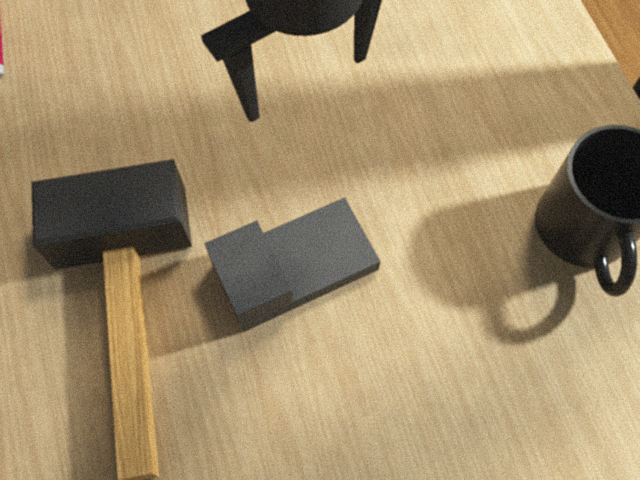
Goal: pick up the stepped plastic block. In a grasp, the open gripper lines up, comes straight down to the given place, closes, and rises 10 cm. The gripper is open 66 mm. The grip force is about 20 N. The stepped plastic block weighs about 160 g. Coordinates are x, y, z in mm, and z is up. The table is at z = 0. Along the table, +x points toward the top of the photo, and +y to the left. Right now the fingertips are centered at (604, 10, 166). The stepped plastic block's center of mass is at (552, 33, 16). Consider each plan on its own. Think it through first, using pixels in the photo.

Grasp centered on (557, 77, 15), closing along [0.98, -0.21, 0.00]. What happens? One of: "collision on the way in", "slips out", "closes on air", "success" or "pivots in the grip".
Open fingertips: (208, 301) and (232, 220)
Their height above the table: 15 mm
Way in: clear.
The fingers overlap it by 27 mm from their tips.
They meet a corner or a slope.
That's too steep for friction to hold.
Answer: slips out

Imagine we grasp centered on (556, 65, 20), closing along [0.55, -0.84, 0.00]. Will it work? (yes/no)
Open fingertips: (196, 281) and (273, 236)
Their height above the table: 20 mm
Way in: clear.
The fingers overlap it by 23 mm from their tips.
Width at the pads: 41 mm
Once gripped, the pads press on it about 5° from head-on.
Weight: about 160 g
Center of mass: (279, 266), 29 mm horizontally from the middle of where it's gripped
The pads can hold that.
Answer: yes

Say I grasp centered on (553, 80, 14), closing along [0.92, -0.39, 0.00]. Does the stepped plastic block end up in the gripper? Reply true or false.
Open fingertips: (196, 305) and (235, 229)
Their height above the table: 14 mm
Way in: clear.
The fingers overlap it by 29 mm from their tips.
They meet a corner or a slope.
That's too steep for friction to hold.
Answer: false

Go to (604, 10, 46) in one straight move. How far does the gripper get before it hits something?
Path of the gripper's tip: (307, 87) to (311, 185)
Height above the table: 166 mm to 46 mm
Nothing is in the way.
Answer: All the way

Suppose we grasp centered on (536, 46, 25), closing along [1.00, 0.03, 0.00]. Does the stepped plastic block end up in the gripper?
Open fingertips: (261, 239) and (260, 326)
Their height above the table: 25 mm
Way in: a finger hits the stepped plastic block at (256, 225).
Answer: No.

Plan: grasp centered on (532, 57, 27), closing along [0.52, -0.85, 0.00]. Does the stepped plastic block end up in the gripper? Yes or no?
Open fingertips: (204, 309) and (285, 264)
Their height above the table: 27 mm
Way in: clear.
The fingers overlap it by 16 mm from their tips.
Width at the pads: 41 mm
Once gripped, the pads press on it about 5° from head-on.
Weight: about 160 g
Center of mass: (279, 266), 24 mm horizontally from the middle of where it's gripped
The pads can hold that.
Answer: Yes
